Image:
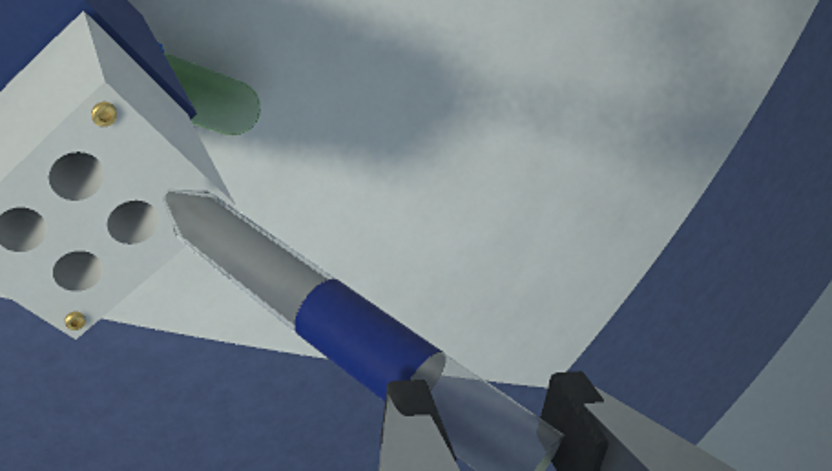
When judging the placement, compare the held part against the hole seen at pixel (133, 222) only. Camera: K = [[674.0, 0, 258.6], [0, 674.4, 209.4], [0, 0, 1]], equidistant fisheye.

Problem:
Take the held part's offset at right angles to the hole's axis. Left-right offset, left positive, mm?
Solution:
-10.1 mm

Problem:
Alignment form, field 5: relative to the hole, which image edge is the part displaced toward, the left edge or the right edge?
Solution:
Right edge

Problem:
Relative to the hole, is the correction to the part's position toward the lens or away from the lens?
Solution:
Away from the lens

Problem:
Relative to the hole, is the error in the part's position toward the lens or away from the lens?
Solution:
Toward the lens

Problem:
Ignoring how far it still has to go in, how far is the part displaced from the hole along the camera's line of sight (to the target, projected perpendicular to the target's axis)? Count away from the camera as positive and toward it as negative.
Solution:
-11.3 mm

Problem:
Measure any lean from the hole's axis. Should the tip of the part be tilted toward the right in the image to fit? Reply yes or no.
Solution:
yes
